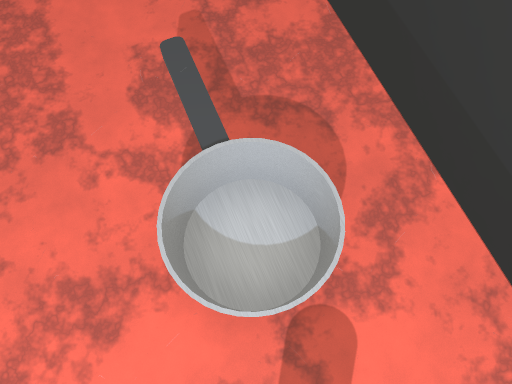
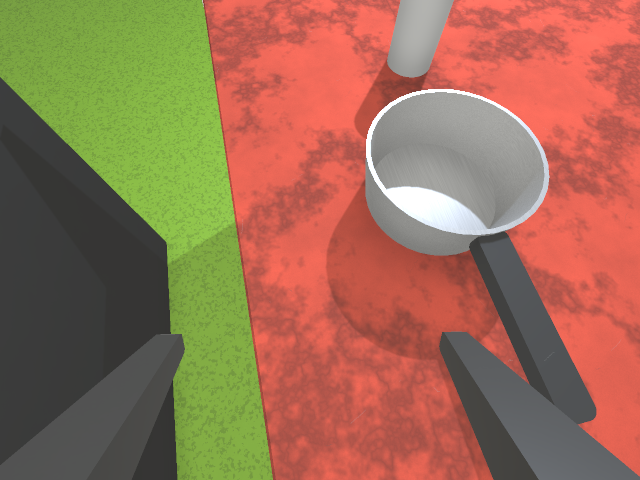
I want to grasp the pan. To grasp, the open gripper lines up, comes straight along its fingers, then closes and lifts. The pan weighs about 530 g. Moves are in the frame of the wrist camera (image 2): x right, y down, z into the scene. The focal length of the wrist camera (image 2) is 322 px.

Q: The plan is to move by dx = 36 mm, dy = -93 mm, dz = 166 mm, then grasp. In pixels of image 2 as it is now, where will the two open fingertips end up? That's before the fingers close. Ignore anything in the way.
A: (312, 164) and (408, 164)

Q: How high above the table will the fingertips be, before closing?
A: 36 mm

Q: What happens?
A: It swings in the fingers, since they grip too far from its center of mass.

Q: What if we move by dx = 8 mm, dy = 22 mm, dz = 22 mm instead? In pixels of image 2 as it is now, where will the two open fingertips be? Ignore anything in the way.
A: (229, 381) and (440, 379)

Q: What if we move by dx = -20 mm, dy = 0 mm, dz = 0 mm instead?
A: (118, 341) and (376, 339)

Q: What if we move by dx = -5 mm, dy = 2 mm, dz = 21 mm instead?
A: (194, 327) and (406, 325)

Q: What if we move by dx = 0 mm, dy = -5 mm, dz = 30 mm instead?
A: (215, 304) and (412, 303)

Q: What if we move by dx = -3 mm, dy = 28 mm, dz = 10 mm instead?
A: (185, 416) and (419, 412)

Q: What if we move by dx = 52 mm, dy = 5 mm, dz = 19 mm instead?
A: (349, 339) and (563, 337)

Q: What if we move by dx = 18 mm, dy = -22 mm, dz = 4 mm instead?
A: (244, 268) and (491, 267)

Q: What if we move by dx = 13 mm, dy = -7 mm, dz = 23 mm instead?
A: (243, 302) and (451, 300)
